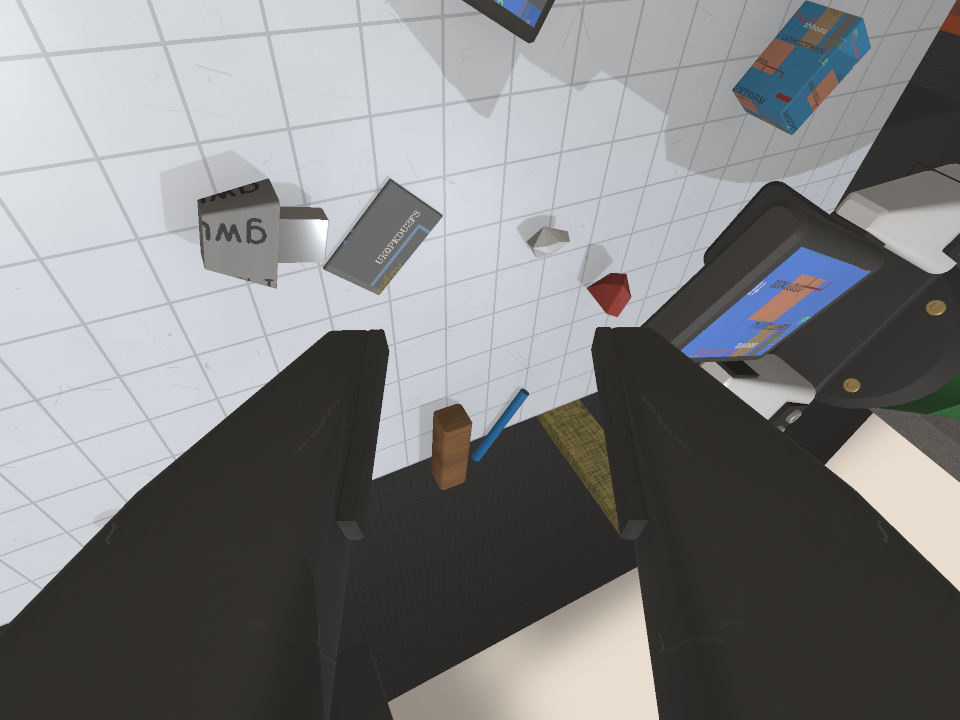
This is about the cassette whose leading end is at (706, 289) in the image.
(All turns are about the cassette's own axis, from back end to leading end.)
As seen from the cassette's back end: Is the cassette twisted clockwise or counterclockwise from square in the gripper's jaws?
counterclockwise
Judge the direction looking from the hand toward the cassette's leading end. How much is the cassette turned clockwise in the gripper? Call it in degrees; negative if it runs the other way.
-10
